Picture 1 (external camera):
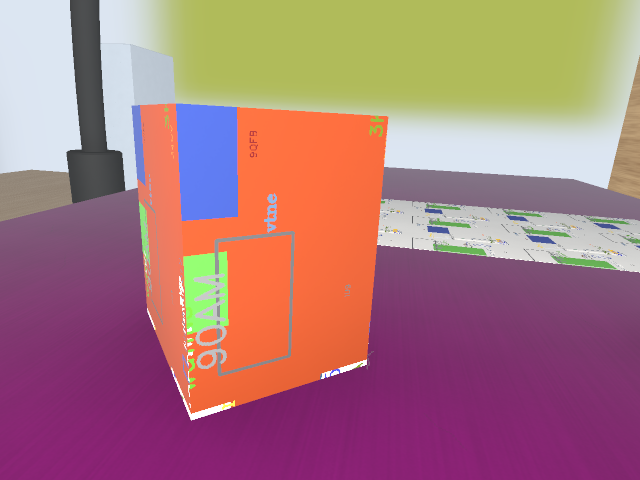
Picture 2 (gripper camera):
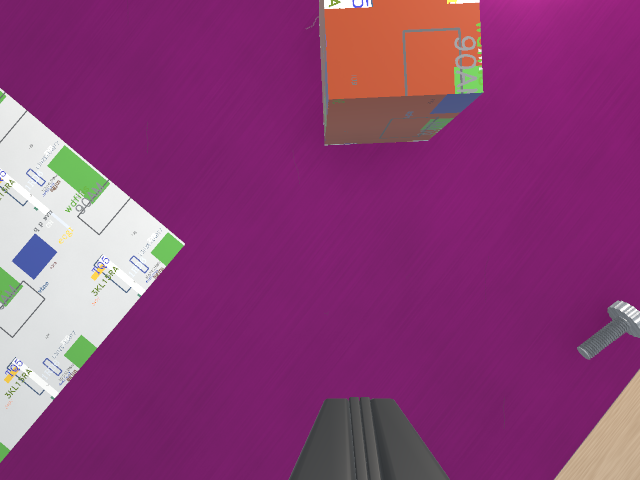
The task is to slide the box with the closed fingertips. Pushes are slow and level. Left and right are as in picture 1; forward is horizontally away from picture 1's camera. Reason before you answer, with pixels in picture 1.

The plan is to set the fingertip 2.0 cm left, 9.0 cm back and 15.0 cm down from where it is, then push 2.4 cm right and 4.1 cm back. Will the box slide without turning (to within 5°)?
Center of mass: [245, 231]
Path: [141, 230] to [158, 257]
Looking along the push, its line passes 3.0 cm right of the center of mass.
Pushing on the right turns it counterclockwise.
Answer: No.
